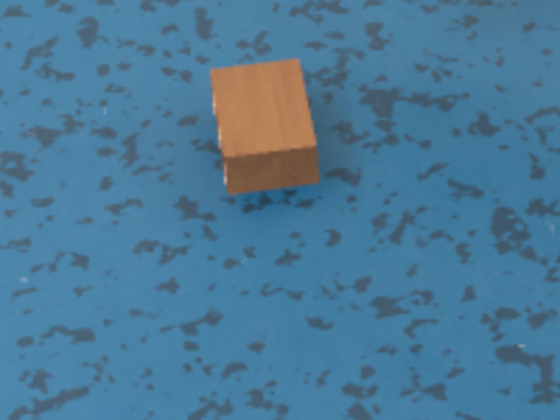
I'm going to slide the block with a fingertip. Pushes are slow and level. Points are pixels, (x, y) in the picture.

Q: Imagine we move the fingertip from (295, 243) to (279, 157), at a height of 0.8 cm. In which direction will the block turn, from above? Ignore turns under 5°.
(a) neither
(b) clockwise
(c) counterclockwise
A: a
